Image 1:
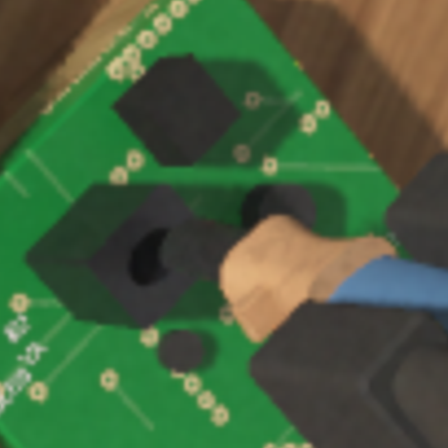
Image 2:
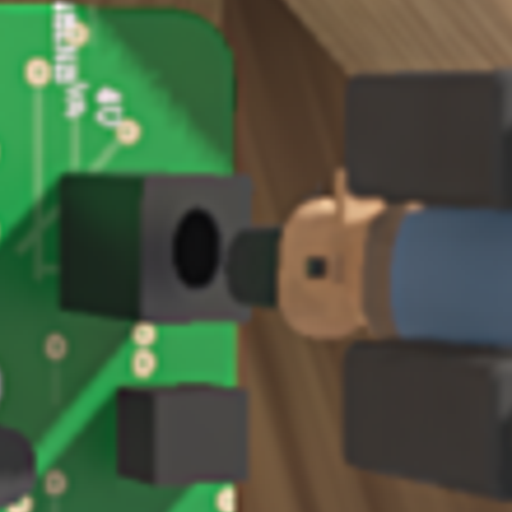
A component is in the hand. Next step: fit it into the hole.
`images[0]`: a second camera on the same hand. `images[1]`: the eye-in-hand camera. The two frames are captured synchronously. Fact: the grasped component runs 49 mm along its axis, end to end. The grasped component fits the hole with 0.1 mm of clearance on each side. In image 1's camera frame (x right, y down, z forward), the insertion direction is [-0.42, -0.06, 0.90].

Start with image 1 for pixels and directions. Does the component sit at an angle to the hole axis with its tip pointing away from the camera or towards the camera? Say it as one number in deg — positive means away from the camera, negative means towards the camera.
-3.3

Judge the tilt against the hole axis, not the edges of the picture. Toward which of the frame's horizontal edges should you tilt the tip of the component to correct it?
Toward the bottom edge

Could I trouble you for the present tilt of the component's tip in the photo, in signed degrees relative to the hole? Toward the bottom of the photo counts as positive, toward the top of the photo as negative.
-6.0°
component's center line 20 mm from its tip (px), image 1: (301, 275)
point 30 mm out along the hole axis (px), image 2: (404, 270)

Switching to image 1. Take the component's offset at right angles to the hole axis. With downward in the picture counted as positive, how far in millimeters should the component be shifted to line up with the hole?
+1.4 mm
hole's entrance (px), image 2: (197, 249)
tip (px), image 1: (184, 243)
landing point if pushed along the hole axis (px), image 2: (210, 262)
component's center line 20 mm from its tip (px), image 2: (358, 270)
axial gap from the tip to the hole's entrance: 6.1 mm
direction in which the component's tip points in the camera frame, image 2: [-0.32, -0.02, 0.95]
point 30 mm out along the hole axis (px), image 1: (315, 268)
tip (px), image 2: (248, 266)
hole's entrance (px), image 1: (155, 256)
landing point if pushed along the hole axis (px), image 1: (155, 241)
